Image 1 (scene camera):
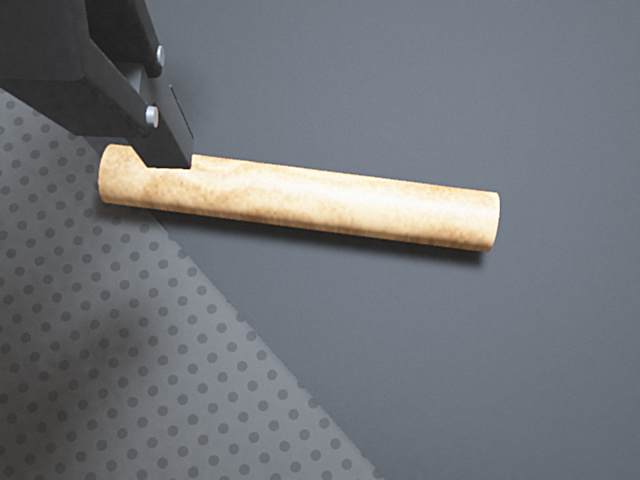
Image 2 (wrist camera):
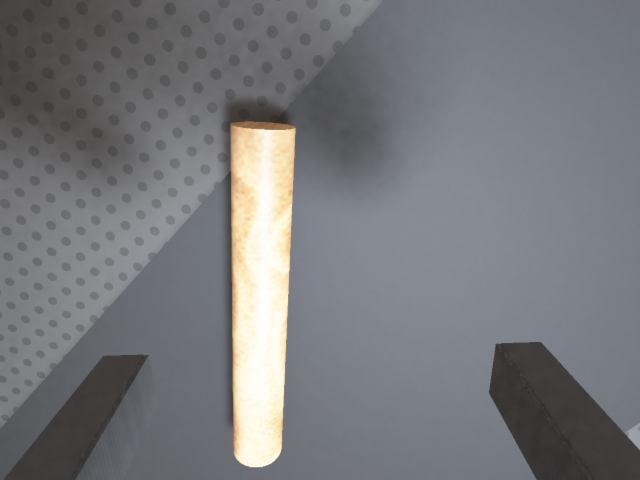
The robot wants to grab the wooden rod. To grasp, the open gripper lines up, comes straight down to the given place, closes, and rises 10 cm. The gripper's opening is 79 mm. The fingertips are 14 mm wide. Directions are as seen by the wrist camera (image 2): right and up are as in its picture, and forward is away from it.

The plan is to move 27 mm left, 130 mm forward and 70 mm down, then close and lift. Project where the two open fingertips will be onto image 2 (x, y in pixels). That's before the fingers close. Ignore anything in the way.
(197, 431) and (344, 426)

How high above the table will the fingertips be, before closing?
8 mm

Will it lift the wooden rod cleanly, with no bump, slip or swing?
Yes.

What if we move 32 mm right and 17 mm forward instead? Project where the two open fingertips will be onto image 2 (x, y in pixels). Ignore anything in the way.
(295, 359) and (584, 350)

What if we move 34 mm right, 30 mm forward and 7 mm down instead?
(305, 371) and (564, 362)

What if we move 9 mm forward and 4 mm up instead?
(168, 351) and (477, 341)

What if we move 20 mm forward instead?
(182, 355) and (462, 346)
